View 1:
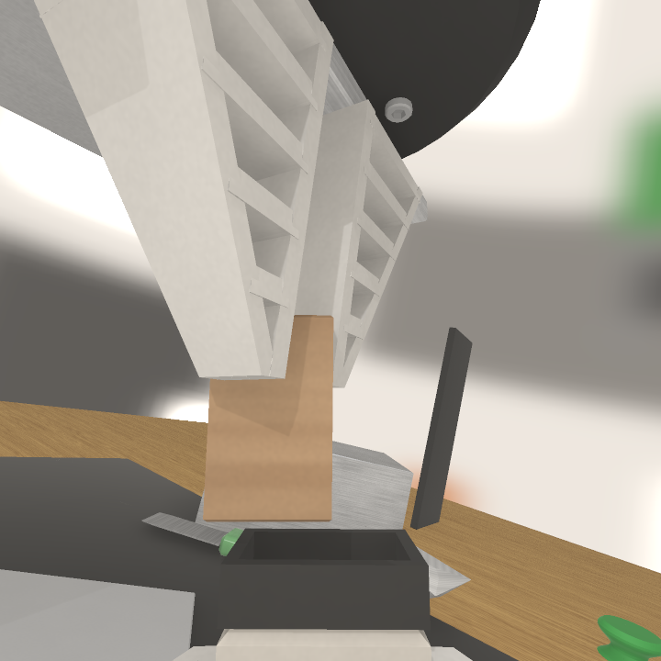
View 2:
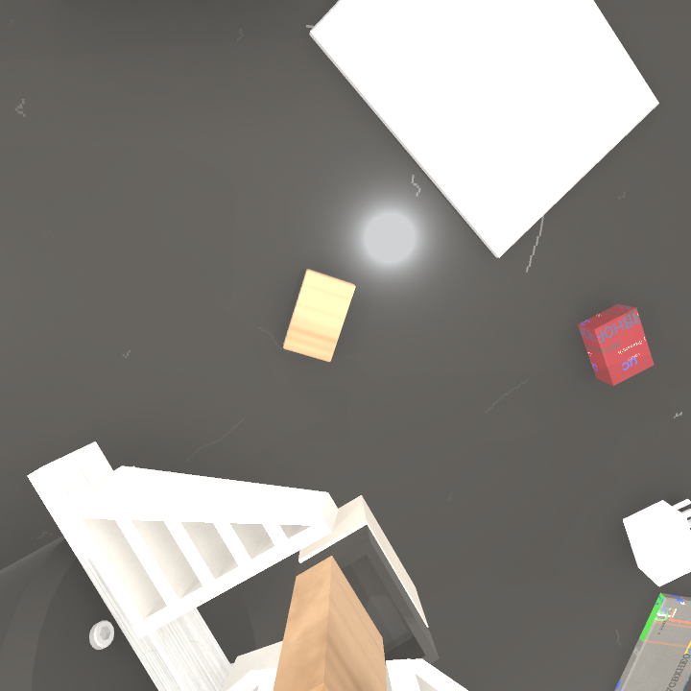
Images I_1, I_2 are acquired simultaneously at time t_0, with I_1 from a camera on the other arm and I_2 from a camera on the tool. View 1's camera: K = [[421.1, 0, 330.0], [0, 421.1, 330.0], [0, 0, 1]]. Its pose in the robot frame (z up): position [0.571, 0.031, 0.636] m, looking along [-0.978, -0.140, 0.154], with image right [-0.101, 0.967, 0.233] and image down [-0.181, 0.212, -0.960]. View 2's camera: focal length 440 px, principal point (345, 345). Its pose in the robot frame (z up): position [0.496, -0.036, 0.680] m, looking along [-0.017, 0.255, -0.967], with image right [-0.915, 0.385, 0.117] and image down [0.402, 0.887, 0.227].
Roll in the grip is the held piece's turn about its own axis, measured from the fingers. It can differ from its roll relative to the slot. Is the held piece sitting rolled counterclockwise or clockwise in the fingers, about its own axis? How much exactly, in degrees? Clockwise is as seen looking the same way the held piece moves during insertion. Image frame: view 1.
29° counterclockwise
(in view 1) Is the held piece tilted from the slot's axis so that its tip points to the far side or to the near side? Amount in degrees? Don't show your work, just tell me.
2° to the far side
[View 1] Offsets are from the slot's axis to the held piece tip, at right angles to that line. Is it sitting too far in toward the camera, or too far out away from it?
Too far in toward the camera
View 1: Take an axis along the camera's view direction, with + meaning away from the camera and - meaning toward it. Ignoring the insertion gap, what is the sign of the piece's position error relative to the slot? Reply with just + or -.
-
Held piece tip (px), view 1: (270, 515)
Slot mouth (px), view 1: (325, 544)
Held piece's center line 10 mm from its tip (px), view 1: (272, 437)
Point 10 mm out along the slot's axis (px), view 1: (325, 467)
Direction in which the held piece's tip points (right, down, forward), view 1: [-0.01, 0.99, -0.15]
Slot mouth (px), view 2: (367, 622)
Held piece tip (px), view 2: (339, 605)
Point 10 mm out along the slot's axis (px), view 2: (372, 665)
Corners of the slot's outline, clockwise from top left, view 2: (308, 588), (366, 554), (425, 655), (368, 689)
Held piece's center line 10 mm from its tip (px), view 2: (338, 649)
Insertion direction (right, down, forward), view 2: [-0.03, -0.02, 1.00]
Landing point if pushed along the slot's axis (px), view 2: (339, 591)
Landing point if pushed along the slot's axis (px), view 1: (269, 547)
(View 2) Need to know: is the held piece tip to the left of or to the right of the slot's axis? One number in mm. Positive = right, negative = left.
-4.5
